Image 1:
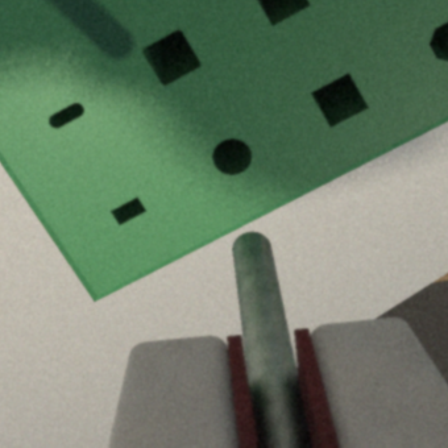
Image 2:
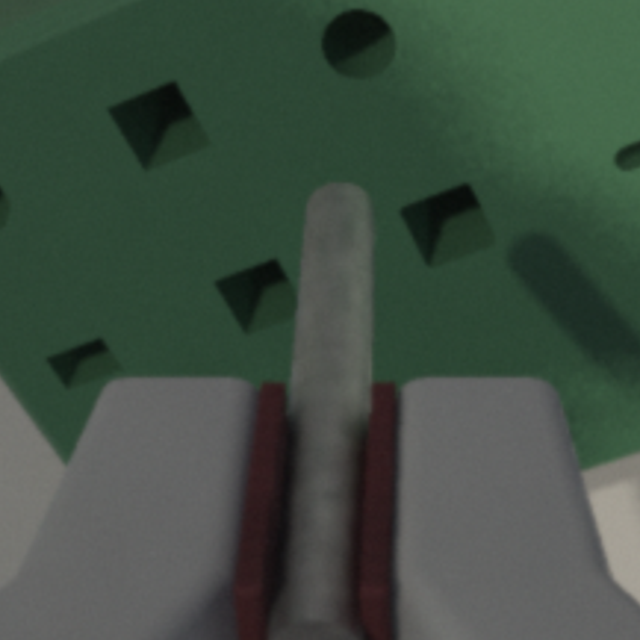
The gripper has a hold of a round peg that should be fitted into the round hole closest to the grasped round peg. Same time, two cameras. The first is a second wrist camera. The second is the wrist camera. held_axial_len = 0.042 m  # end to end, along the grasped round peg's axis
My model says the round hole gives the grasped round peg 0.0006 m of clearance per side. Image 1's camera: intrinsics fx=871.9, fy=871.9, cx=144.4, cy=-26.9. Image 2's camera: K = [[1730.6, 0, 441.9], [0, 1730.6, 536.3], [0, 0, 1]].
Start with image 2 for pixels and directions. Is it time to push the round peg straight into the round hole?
Yes. It's lined up and straight, so guide it straight in.
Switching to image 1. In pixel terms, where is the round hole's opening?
[232, 156]
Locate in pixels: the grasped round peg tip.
[251, 249]
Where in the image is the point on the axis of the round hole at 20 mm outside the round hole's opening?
[244, 227]
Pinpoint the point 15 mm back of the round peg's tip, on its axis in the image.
[265, 329]
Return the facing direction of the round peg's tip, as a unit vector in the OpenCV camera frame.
[0.03, -0.24, 0.97]
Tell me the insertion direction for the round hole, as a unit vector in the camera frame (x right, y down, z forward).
[0.02, -0.24, 0.97]
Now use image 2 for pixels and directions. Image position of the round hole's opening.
[358, 44]
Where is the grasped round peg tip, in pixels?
[340, 213]
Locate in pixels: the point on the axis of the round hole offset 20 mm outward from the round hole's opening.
[349, 172]
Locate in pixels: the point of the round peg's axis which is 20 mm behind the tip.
[330, 390]
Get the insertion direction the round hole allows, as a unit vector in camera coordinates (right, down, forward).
[0.00, -0.66, 0.75]
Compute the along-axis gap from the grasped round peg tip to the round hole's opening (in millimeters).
25.2 mm
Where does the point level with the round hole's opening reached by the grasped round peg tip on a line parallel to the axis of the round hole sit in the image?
[353, 46]
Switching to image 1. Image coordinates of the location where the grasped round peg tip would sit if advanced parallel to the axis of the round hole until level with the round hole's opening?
[234, 155]
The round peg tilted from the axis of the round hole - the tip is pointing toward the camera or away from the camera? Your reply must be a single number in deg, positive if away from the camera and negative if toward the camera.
0
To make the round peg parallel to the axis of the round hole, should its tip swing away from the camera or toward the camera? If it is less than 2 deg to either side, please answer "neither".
neither
